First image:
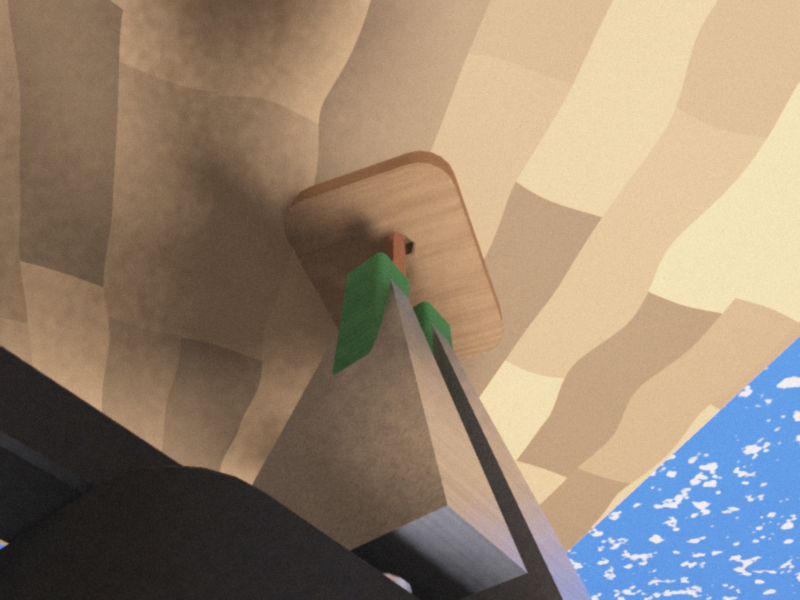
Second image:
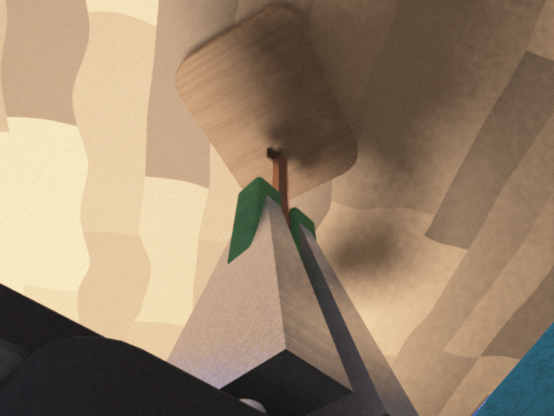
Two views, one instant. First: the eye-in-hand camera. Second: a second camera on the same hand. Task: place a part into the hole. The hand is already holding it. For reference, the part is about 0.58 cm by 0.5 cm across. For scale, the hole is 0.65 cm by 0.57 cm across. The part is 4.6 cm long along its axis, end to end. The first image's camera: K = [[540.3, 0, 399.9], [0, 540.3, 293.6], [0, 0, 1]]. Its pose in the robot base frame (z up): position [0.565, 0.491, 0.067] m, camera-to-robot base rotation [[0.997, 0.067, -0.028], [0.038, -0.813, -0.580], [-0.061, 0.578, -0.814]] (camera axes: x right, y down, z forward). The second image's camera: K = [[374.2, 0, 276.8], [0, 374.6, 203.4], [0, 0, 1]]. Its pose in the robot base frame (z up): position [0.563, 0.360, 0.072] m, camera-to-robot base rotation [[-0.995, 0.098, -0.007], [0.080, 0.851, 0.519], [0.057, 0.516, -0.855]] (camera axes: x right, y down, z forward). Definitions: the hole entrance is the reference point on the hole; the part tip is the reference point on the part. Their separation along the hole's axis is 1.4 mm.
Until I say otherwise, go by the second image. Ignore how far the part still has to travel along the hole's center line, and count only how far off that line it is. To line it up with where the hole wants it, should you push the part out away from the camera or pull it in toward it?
Pull in
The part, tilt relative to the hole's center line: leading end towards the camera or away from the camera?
Towards
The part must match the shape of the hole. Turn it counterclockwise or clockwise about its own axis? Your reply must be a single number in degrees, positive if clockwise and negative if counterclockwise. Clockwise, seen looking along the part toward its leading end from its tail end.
+16.9
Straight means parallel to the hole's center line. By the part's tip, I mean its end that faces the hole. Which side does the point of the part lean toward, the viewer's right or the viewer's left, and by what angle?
The viewer's right, 3.5°
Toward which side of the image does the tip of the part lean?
Right
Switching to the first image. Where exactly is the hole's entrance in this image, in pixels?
[402, 247]
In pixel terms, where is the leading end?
[395, 240]
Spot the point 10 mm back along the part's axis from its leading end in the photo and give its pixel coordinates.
[395, 259]
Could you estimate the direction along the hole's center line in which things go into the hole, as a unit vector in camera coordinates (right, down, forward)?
[0.06, -0.58, 0.81]
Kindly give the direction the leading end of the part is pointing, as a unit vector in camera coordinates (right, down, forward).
[0.00, -0.55, 0.83]
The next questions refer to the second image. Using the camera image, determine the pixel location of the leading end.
[280, 161]
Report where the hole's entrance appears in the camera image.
[274, 153]
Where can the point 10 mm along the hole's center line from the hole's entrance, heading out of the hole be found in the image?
[276, 164]
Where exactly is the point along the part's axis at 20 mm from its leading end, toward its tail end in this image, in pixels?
[280, 188]
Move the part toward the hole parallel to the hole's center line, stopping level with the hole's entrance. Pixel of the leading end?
[280, 159]
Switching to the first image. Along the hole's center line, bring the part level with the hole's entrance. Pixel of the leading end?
[395, 237]
